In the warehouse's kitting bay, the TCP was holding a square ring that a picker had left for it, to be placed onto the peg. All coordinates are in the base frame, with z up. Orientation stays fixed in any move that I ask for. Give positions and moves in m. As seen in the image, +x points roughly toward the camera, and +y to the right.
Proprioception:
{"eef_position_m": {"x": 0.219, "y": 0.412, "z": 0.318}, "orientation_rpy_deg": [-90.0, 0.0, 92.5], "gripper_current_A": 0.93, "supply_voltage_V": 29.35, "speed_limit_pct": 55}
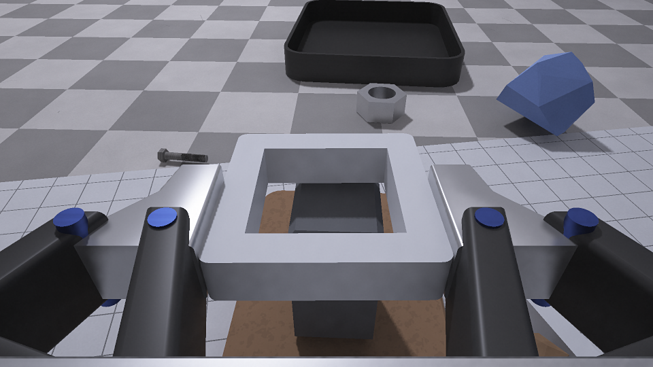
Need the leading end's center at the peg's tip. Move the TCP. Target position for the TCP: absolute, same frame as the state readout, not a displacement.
{"x": 0.209, "y": 0.414, "z": 0.315}
